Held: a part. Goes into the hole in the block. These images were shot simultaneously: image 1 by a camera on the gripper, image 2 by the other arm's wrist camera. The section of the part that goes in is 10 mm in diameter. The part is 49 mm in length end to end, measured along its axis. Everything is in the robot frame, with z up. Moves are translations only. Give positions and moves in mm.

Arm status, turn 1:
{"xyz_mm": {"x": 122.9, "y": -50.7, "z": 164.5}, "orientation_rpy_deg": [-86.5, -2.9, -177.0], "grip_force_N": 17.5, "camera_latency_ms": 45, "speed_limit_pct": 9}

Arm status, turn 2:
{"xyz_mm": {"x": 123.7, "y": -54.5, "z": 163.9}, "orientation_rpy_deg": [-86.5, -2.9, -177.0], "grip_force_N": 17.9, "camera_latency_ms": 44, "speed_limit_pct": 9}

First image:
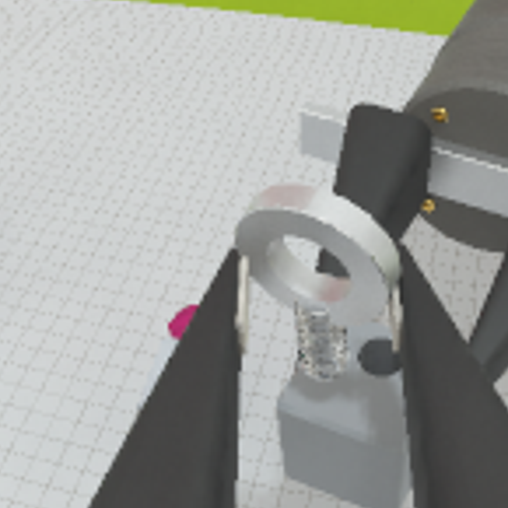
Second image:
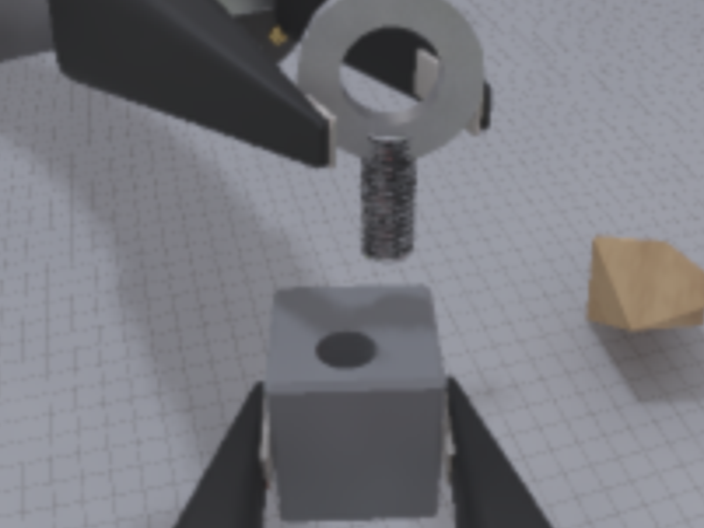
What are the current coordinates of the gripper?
{"x": 123.7, "y": -54.5, "z": 163.9}
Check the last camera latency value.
44 ms
